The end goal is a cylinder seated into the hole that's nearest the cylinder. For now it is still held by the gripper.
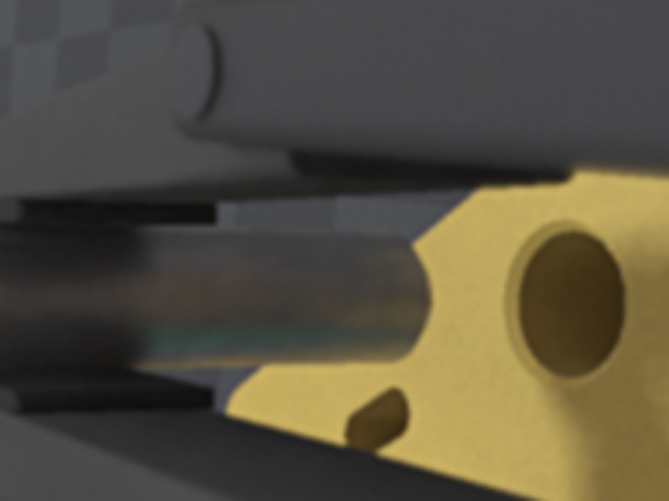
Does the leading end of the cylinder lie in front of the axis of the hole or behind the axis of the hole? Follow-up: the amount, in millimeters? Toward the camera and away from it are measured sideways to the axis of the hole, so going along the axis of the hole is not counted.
1.4 mm behind
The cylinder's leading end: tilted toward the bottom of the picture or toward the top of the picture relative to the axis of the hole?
up
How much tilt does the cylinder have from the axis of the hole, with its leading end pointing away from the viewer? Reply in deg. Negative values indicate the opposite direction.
-1.0
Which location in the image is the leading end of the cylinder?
[405, 297]
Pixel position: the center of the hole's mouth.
[561, 303]
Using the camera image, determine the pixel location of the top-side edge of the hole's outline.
[563, 229]
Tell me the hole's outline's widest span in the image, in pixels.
148
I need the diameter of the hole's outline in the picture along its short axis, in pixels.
107
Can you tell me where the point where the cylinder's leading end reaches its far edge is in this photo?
[379, 296]
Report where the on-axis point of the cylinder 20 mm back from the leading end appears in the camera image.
[218, 297]
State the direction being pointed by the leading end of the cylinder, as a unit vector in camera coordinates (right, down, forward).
[0.94, 0.01, 0.33]
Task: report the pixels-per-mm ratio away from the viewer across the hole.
7.3
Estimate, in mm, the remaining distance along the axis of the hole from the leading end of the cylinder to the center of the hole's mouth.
17.4 mm
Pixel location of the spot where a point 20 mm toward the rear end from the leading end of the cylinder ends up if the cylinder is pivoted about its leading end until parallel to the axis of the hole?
[220, 289]
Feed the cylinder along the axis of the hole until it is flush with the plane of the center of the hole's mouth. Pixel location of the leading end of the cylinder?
[550, 303]
